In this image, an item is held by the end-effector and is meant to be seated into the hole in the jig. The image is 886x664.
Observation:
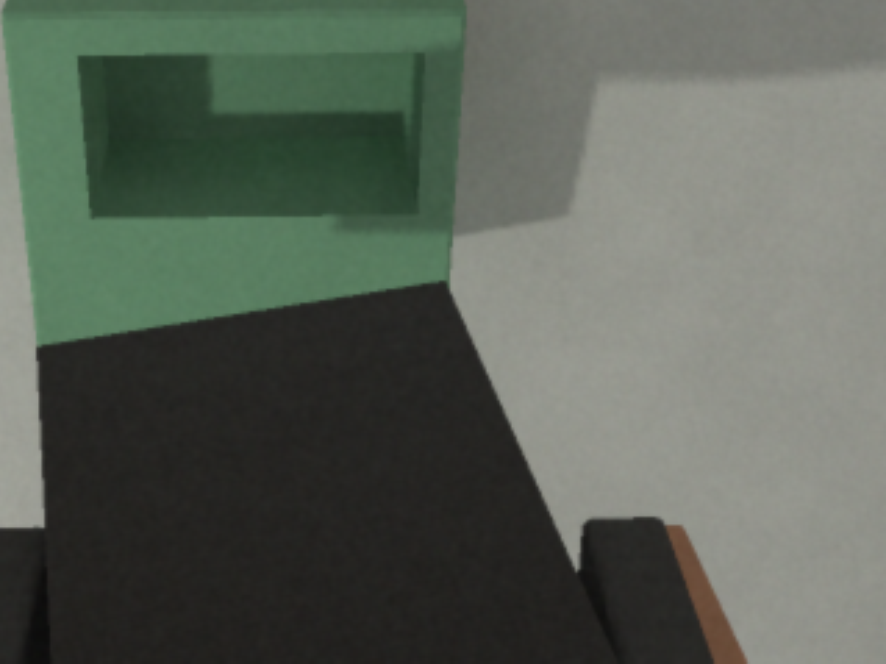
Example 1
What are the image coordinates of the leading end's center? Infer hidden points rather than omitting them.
[248, 387]

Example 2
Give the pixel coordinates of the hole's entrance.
[253, 138]

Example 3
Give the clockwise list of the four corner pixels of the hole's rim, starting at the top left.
[76, 55], [425, 52], [417, 214], [90, 218]

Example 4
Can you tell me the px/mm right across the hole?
7.1

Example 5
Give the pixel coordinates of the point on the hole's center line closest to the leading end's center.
[248, 309]

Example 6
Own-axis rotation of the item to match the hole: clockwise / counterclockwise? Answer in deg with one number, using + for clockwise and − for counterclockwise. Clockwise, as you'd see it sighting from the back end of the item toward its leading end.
1

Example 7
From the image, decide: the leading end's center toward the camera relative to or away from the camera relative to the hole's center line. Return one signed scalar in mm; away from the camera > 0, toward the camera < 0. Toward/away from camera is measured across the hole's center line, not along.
11.5

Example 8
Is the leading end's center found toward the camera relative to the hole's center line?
no

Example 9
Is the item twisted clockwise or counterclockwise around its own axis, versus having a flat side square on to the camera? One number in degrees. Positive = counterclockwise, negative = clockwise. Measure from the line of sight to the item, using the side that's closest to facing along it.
-8

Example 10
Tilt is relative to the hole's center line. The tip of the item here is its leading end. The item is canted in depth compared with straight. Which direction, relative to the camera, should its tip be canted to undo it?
Away from the camera

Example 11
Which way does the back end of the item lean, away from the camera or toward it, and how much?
Away from the camera, 5 degrees.

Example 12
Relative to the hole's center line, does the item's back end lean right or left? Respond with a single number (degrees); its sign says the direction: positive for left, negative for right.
-11

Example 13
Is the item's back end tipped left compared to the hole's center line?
no
